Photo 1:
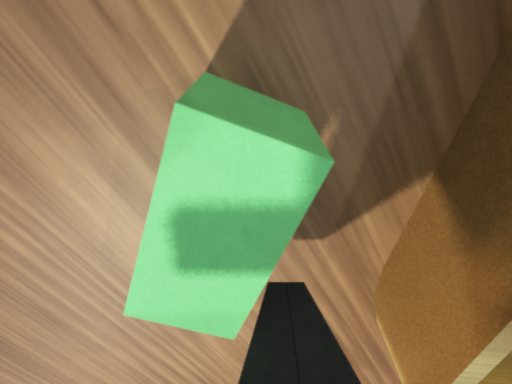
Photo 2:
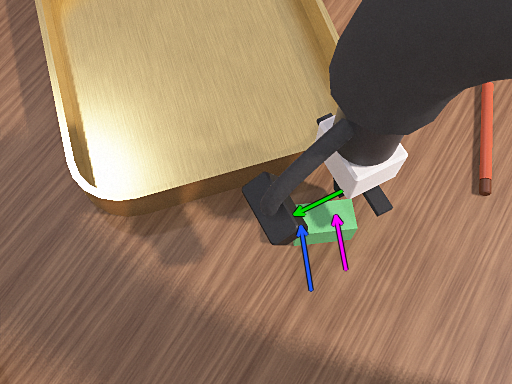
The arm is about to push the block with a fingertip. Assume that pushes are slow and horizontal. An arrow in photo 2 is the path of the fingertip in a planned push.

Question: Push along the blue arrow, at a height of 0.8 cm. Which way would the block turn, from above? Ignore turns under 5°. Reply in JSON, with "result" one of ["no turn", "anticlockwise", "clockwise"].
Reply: {"result": "clockwise"}
